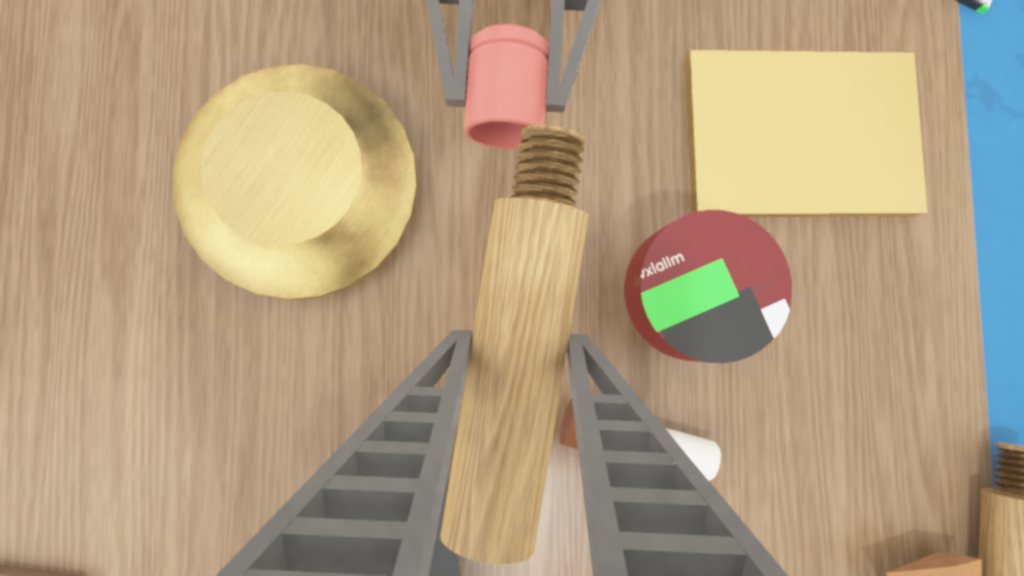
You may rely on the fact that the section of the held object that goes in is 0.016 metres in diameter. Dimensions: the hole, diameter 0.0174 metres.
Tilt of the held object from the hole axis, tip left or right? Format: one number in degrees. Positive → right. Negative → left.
6
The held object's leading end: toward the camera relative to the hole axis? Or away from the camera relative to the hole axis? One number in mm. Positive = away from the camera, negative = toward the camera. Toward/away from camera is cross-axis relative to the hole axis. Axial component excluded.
-5.9
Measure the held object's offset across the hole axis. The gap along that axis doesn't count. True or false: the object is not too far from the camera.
True
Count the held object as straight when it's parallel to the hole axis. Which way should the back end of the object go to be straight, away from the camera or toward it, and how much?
Toward the camera, 5 degrees.
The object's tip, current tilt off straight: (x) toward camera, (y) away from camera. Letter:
x
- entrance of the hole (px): (503, 135)
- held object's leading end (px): (553, 134)
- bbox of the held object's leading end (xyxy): [523, 124, 583, 144]
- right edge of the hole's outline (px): (538, 137)
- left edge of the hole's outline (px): (469, 133)
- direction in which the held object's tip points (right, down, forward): [0.16, -0.99, 0.01]
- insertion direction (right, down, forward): [0.06, -0.99, 0.10]
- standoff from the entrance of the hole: 1.3 mm
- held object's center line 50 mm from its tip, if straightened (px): (541, 345)
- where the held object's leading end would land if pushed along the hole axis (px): (553, 129)
